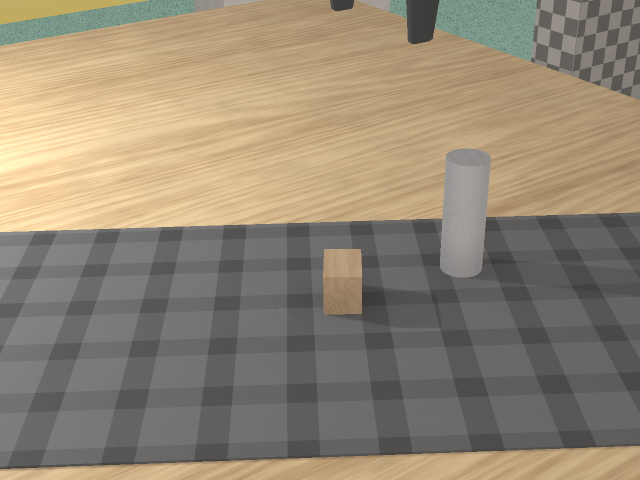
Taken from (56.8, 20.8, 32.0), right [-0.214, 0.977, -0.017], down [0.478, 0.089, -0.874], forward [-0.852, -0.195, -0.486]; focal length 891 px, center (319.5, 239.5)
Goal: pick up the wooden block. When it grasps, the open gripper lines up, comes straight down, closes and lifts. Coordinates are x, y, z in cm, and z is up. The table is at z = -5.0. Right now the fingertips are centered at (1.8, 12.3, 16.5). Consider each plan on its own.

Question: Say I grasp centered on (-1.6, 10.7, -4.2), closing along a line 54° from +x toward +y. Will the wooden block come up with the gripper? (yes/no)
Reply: no

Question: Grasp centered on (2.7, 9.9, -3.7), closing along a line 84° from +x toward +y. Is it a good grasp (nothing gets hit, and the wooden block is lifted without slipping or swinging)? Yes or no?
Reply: Yes

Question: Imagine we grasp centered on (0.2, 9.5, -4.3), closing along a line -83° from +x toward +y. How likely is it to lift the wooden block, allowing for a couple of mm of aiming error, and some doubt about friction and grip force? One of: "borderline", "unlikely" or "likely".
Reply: likely
